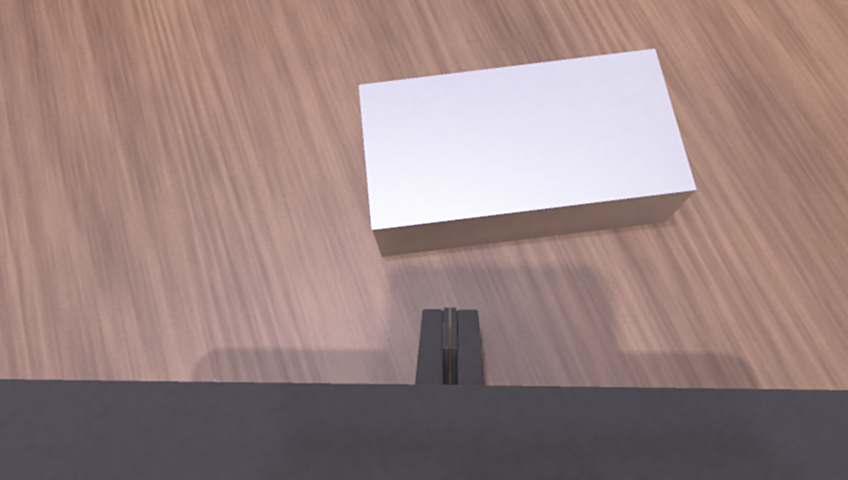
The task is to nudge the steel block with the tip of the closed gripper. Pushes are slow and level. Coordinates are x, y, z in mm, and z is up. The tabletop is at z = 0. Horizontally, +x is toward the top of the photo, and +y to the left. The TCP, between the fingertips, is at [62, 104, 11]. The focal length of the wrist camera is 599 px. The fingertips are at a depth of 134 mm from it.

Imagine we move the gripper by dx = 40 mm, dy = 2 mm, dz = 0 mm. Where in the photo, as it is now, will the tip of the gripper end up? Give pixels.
[438, 168]

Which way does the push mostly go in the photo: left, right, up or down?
up

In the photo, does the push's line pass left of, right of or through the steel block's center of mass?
Left of it

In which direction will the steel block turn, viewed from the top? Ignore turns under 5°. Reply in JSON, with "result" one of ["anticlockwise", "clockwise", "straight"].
{"result": "clockwise"}

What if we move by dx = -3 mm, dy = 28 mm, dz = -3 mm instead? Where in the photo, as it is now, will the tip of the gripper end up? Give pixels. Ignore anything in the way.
[329, 346]

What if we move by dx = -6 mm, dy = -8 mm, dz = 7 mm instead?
[487, 355]
